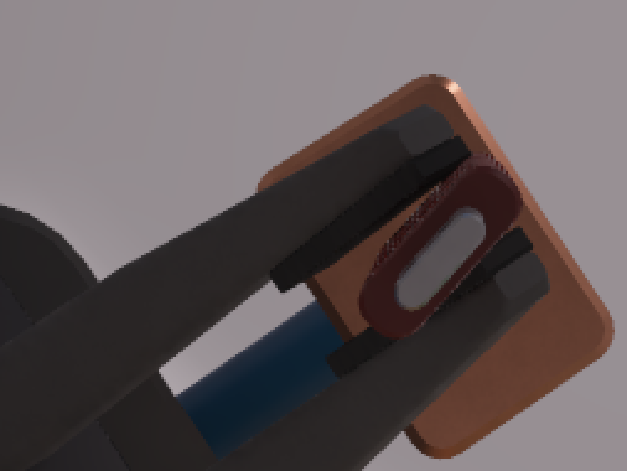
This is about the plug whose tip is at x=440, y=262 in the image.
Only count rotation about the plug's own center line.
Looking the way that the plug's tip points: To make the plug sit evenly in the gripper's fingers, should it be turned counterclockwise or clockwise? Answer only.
Counterclockwise
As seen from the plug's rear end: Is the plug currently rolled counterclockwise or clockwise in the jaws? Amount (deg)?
Clockwise, 14.7°
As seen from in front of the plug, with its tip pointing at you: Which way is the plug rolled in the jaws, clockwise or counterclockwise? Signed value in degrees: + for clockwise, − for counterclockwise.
-14.7
